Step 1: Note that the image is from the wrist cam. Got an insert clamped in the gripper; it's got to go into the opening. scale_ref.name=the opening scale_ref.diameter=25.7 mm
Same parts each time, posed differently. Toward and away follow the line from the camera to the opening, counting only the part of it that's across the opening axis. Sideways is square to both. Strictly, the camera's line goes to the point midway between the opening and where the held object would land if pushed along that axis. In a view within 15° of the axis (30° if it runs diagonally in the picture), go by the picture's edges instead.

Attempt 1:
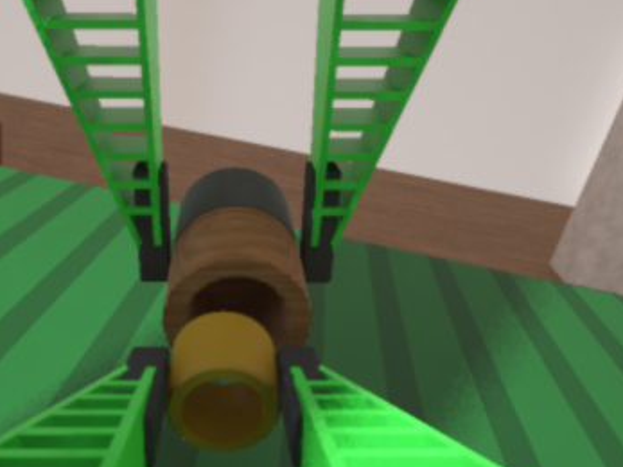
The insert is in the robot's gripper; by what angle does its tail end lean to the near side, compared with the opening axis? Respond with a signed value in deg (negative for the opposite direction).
2
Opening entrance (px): (237, 323)

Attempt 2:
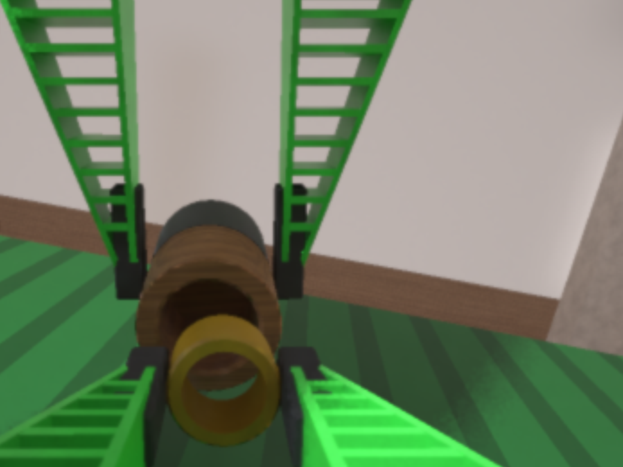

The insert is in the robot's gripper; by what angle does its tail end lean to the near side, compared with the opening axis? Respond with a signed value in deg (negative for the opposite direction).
13
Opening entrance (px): (208, 328)

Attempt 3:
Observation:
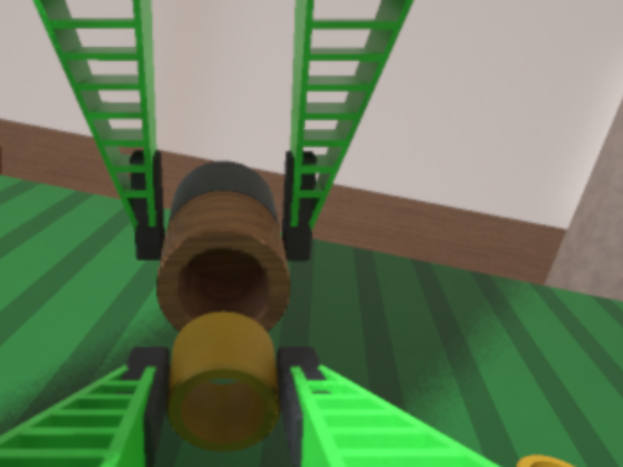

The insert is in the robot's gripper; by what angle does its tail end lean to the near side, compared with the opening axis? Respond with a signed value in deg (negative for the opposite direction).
0
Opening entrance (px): (223, 292)

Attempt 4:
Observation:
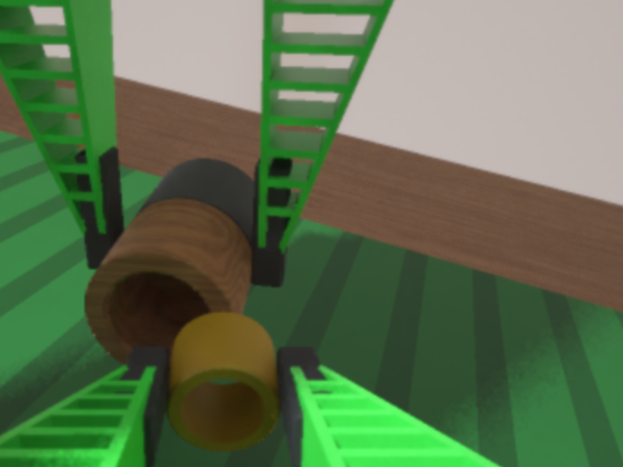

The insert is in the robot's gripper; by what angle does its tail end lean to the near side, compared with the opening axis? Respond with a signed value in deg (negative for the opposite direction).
7
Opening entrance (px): (158, 321)

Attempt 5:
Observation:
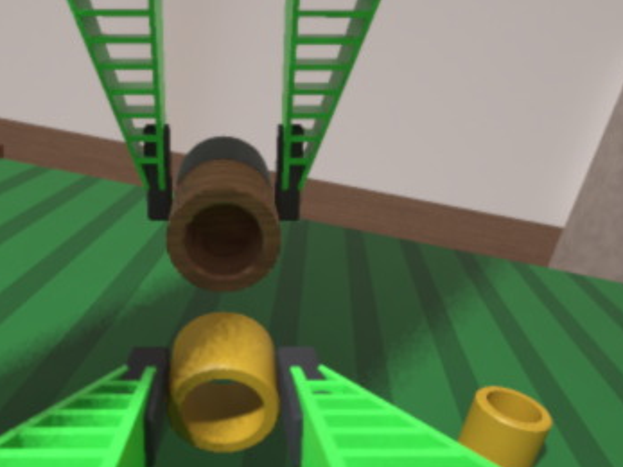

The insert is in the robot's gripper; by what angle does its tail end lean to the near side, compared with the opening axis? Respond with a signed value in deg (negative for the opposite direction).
0
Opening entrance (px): (223, 242)

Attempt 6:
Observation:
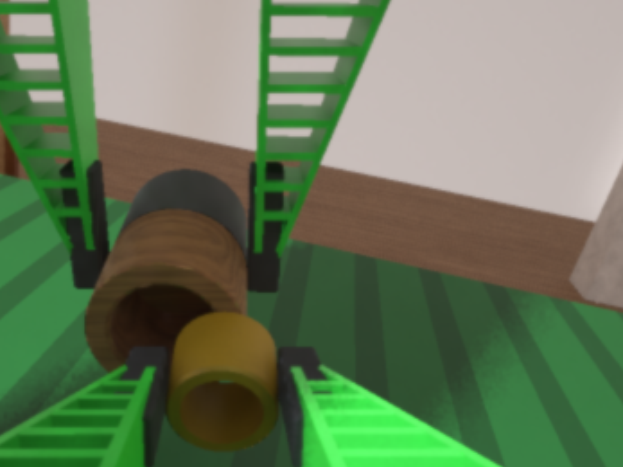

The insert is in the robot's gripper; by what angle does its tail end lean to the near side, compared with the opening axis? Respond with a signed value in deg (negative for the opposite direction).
0
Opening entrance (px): (164, 334)

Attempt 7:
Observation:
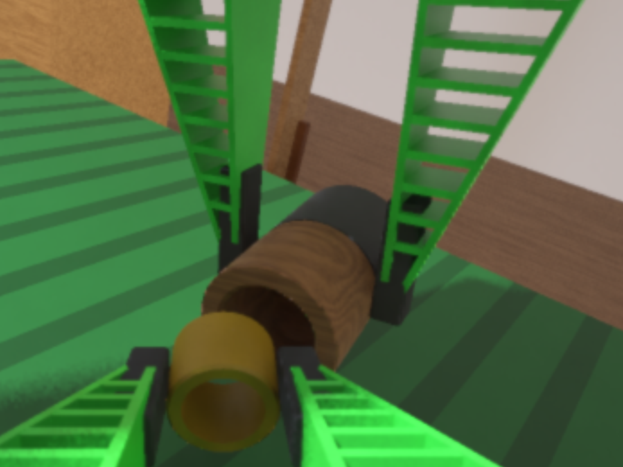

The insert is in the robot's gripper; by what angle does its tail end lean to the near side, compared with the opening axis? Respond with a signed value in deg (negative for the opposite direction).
19
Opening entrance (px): (264, 335)
